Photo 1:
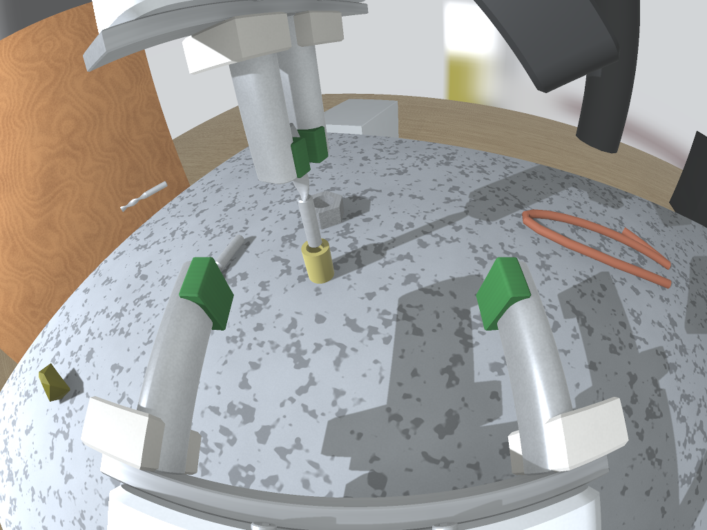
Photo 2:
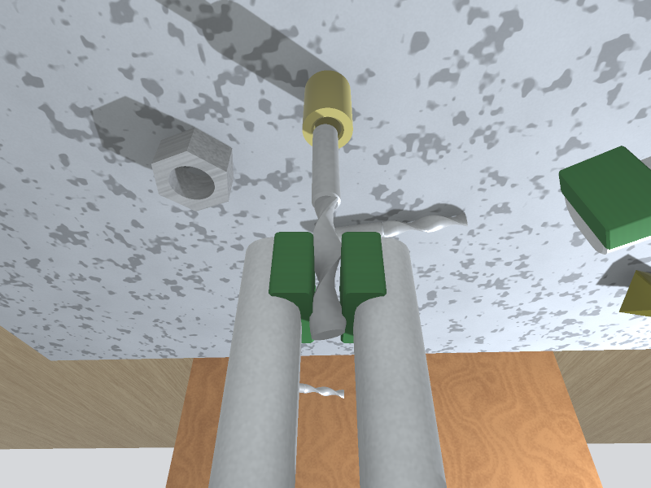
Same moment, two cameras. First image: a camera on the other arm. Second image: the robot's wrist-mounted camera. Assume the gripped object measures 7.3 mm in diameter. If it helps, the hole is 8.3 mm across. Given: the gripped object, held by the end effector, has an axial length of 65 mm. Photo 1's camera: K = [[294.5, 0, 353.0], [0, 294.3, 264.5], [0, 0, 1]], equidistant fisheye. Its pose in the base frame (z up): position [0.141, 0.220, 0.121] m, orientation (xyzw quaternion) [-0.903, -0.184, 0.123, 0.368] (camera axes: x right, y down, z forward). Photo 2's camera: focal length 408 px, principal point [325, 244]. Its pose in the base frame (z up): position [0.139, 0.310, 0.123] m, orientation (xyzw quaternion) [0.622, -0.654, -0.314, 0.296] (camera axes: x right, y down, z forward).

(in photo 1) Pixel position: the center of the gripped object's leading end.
[315, 243]

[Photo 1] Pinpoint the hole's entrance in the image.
[315, 246]

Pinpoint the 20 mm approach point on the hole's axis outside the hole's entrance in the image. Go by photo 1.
[308, 216]

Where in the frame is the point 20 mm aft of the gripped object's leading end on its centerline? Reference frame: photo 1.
[308, 213]

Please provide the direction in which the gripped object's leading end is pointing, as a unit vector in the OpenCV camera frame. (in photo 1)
[0.09, 0.70, 0.71]

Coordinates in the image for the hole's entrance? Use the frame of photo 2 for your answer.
[327, 130]

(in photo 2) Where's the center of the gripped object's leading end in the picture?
[325, 133]

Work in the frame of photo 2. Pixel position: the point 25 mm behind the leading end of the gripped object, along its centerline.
[326, 192]

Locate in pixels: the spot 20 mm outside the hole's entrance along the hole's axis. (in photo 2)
[327, 175]

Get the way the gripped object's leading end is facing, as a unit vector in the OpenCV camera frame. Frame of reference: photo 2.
[-0.01, -0.78, 0.63]

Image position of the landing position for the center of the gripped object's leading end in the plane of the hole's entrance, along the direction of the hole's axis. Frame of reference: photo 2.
[325, 130]

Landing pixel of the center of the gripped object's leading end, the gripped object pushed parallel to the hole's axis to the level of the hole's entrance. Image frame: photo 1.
[315, 246]

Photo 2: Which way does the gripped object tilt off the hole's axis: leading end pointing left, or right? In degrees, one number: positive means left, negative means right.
1

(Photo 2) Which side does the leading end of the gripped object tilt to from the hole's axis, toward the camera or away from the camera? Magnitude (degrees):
0°

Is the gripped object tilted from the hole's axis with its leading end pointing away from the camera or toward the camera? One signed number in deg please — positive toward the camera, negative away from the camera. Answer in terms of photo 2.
0

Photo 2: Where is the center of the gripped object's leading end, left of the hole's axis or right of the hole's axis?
Left

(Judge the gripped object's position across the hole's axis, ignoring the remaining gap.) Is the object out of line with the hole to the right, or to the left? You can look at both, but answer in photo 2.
left

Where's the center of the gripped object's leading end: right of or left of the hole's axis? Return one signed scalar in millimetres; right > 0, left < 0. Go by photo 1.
1
